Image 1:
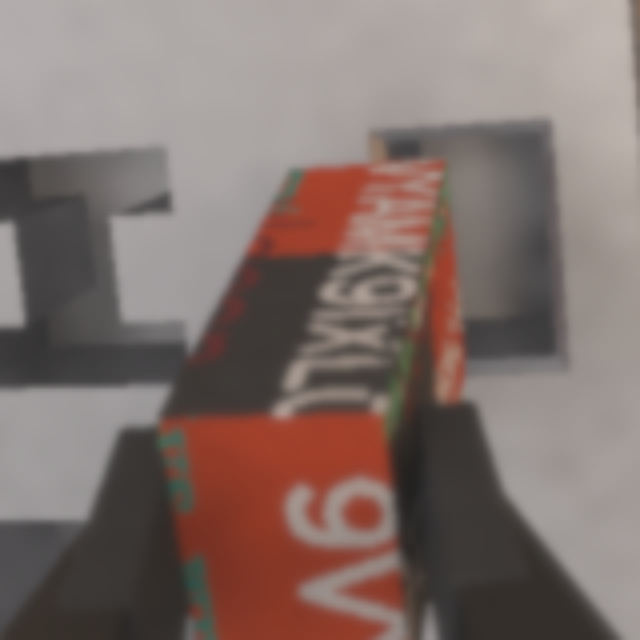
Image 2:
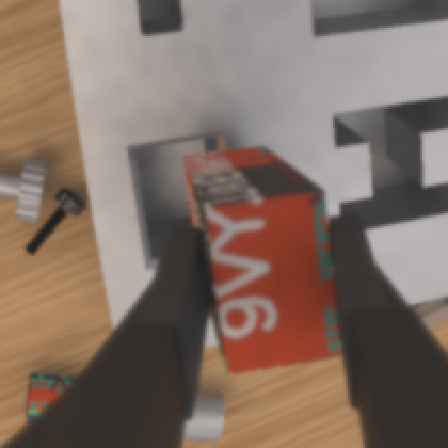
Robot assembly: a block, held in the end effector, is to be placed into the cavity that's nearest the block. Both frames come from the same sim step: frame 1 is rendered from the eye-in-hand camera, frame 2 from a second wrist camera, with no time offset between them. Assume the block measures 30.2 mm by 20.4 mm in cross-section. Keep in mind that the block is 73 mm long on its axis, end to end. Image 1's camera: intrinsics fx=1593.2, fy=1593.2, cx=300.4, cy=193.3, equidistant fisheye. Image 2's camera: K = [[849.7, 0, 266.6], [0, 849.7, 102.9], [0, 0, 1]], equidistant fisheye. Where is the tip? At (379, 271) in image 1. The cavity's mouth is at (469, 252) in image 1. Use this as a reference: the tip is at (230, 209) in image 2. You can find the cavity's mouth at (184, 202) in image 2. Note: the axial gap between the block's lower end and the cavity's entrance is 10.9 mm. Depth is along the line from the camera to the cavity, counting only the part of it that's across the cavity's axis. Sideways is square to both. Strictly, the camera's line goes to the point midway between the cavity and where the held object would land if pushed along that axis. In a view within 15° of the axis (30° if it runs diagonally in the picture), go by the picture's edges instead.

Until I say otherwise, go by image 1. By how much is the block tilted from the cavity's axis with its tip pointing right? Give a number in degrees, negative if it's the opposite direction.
-5
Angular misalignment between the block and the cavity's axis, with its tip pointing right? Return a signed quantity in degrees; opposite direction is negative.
-5
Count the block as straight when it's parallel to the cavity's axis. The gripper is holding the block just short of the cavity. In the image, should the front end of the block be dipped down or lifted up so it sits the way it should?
down
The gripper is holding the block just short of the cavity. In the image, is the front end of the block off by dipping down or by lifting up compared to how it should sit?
up
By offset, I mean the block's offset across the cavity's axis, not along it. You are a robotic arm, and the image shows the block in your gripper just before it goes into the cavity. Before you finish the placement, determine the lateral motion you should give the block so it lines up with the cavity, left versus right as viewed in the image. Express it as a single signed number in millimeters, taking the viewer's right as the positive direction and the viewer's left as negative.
+10 mm
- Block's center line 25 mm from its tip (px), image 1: (355, 348)
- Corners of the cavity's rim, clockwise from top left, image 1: (381, 143), (539, 132), (555, 360), (401, 366)
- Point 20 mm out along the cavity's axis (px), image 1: (446, 280)
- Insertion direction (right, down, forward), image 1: [0.24, -0.14, 0.96]
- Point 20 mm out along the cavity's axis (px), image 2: (195, 229)
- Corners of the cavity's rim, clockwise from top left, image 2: (135, 151), (218, 138), (231, 249), (151, 263)
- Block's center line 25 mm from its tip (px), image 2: (242, 228)
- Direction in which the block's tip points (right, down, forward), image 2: [-0.14, -0.05, 0.99]
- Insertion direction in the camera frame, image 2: [-0.23, -0.22, 0.95]
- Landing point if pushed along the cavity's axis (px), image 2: (223, 195)
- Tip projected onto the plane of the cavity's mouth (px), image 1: (394, 256)
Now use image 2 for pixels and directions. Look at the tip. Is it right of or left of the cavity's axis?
Right
